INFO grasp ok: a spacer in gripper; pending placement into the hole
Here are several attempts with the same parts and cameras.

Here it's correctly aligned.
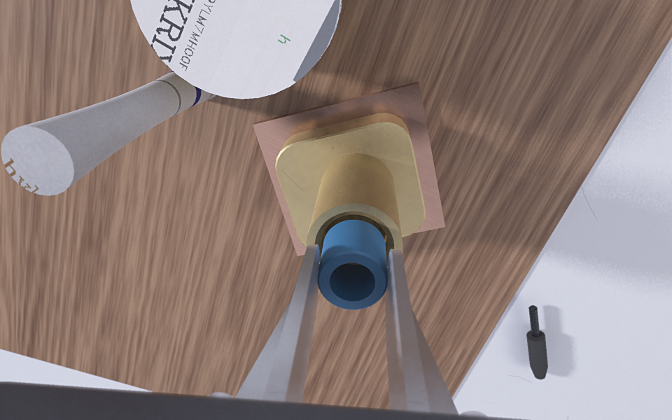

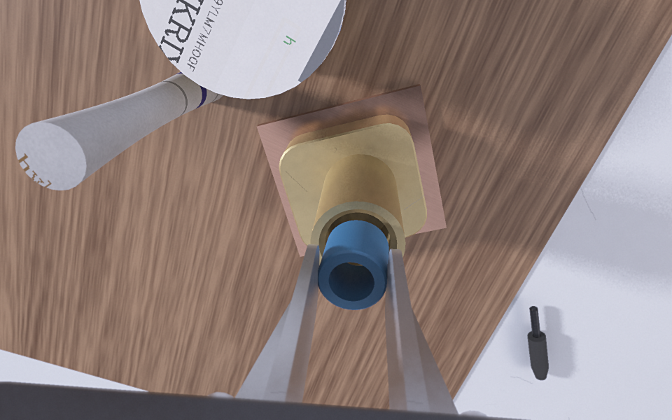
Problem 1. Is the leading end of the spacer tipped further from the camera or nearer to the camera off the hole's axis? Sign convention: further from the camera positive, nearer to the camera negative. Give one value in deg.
0
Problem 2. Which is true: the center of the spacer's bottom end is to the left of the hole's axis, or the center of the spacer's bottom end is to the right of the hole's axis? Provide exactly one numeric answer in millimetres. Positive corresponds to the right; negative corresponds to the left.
0.0
